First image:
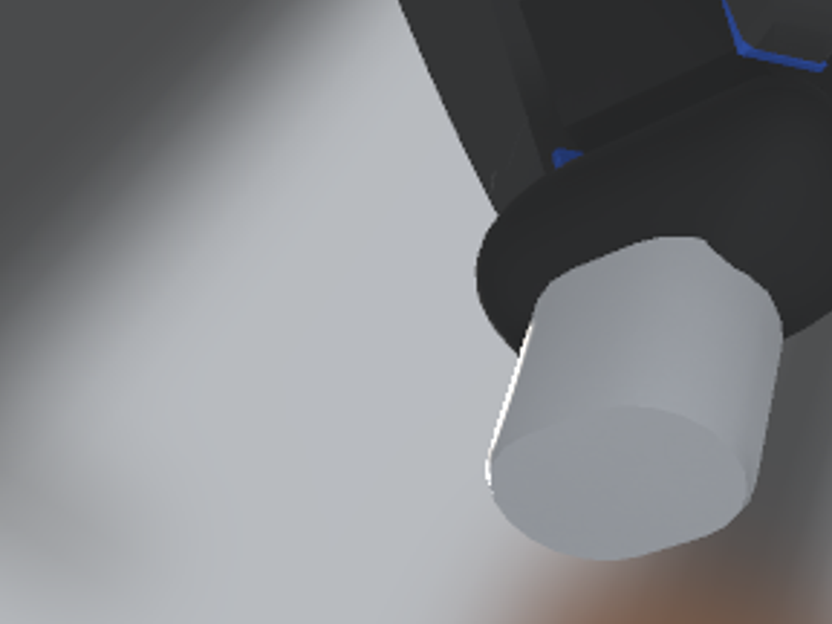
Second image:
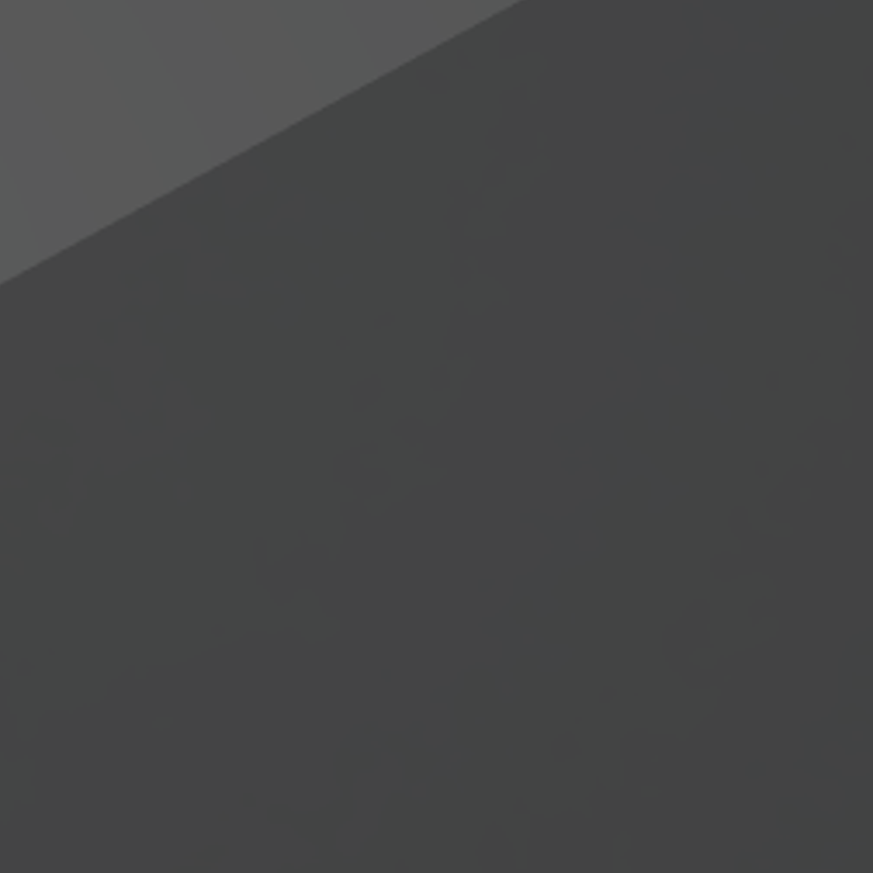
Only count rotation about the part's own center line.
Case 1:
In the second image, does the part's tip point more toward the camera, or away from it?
away

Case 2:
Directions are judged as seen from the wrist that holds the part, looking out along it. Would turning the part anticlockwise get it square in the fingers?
no

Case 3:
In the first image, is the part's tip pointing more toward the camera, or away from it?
toward

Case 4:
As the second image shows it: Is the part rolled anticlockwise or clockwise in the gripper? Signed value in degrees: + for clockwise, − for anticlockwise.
-27.6

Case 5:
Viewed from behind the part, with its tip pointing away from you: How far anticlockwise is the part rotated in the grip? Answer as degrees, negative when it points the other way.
27.6
